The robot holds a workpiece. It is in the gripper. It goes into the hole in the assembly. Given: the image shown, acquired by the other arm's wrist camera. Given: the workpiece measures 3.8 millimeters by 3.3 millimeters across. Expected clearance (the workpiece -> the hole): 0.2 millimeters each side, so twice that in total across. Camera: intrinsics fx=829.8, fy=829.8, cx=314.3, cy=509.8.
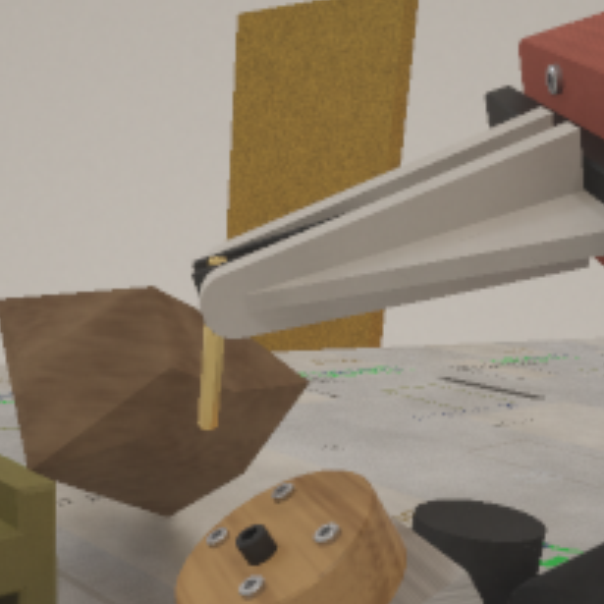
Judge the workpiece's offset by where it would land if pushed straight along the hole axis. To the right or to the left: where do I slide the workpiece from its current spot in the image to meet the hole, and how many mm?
To the left, 5.0 mm

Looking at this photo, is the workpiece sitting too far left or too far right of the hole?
It's sitting too far right.

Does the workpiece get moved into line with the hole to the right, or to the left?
left

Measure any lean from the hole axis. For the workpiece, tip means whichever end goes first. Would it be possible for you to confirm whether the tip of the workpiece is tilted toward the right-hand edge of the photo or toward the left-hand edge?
It is tilted toward the left-hand edge.

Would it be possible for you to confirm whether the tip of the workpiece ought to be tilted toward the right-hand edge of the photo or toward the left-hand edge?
It ought to be tilted toward the right-hand edge.

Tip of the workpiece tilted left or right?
Left

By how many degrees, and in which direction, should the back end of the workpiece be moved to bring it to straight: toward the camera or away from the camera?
18.0°, away from the camera

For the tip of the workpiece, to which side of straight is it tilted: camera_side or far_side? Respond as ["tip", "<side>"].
["tip", "far_side"]
